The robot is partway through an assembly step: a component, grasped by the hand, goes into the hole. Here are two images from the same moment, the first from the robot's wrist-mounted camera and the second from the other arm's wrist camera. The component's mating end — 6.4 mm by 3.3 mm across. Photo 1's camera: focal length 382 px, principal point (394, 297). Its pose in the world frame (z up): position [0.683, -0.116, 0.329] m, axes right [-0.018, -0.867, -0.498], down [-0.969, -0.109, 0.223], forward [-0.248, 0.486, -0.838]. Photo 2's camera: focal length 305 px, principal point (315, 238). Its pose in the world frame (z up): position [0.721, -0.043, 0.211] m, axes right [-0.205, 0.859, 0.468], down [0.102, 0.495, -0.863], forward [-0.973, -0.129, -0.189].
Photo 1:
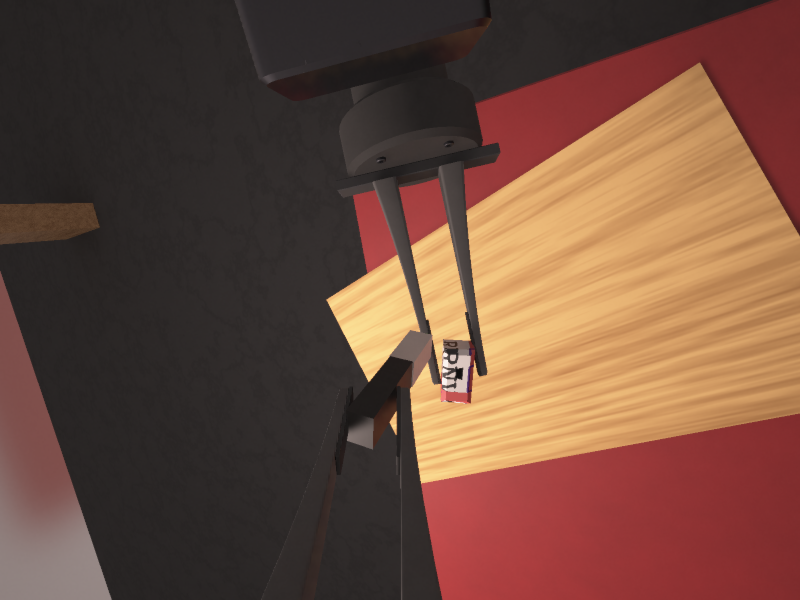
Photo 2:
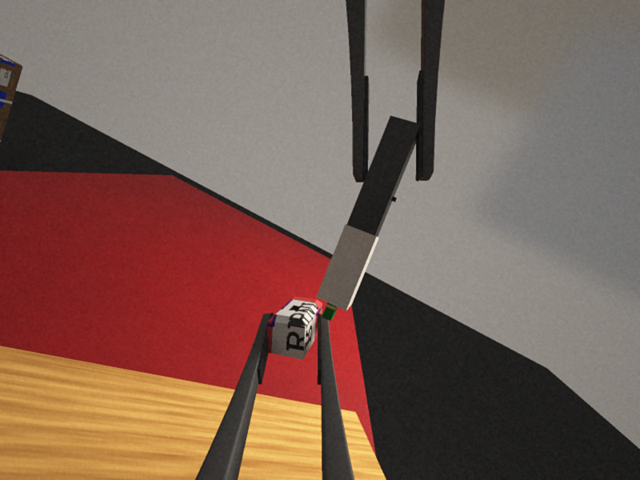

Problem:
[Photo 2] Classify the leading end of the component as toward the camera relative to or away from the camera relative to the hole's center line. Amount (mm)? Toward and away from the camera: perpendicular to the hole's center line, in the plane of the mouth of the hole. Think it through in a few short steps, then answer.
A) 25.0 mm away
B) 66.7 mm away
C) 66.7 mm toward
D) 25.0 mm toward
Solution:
Photo 2: tip at (327, 317), hole at (295, 308)
Photo 1: tip at (424, 337), hole at (459, 373)
Let g be the gap along the axis, d the offset away from photo 2's camera, and s the offset to the right in photo 2
s ≈ 13.1 mm
In photo 2 it looks -2.7 mm out along the axis: 0.94 g + 0.34 d - 0.02 s = -2.7
In photo 1 it looks -19.4 mm out along the axis: 0.44 g + 0.9 d + 0.02 s = -19.4
Solving: g = 6.4 mm, d = -25.0 mm
Answer: D
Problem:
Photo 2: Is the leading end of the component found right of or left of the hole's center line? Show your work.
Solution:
Tip at (327, 317), hole at (295, 308)
Gap along the axis ≈ 6.4 mm
Pushed straight in, it lands at (326, 334)
Its miss has a component of 32.7 px right
Scale that way ≈ 2.49 px/mm
Offset = 32.7 / 2.49 = 13.1 mm
Answer: right
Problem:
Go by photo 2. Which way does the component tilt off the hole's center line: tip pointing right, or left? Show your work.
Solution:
Tip at (327, 317)
50 mm back along its center line: (380, 186)
If it were straight, that would be at (338, 176)
The difference has a component of 44.1 px right
At about 2.91 px/mm, that's 44.1 / 2.91 = 15.2 mm
Its tail end leans asin(15.2 / 50) = 18° that way, so its tip points left
Answer: left
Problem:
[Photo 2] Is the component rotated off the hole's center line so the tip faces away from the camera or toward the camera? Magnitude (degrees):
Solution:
3 deg toward
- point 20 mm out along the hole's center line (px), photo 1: (462, 392)
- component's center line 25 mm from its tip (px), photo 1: (407, 362)
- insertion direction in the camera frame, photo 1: [0.09, -0.25, 0.96]
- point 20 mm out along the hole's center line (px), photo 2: (297, 263)
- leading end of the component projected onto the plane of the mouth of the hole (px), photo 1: (424, 333)
